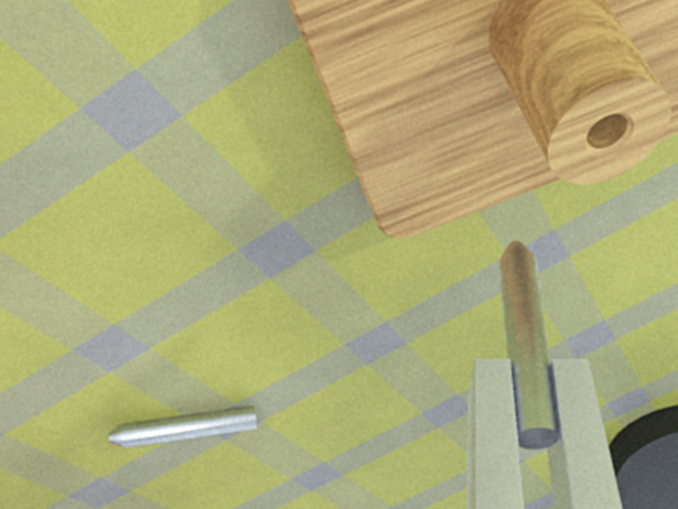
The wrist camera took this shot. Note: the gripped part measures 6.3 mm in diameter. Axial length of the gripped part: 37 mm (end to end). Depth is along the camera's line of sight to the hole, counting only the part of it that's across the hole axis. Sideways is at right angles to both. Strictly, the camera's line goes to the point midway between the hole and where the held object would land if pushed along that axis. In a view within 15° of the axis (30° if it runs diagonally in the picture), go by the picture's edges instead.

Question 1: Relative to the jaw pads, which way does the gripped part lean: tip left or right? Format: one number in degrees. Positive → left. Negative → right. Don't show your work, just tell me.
0.0
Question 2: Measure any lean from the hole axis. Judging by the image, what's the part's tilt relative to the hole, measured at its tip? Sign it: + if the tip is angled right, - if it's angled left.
12.7°
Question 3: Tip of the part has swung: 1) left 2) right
2
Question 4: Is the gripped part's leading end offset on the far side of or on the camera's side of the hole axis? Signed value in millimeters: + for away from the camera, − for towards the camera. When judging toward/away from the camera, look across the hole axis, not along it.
11
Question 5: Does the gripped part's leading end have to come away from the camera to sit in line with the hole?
no
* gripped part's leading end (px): [515, 245]
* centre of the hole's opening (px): [608, 134]
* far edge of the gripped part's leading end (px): [518, 250]
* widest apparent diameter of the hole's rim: 46 px
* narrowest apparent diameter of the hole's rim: 28 px
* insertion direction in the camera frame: [-0.25, -0.82, 0.52]
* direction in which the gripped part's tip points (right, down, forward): [0.00, -0.84, 0.54]
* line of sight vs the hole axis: 48.9°
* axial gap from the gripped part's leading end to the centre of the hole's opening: 1 mm
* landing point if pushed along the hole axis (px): [512, 239]
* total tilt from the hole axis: 14.4°
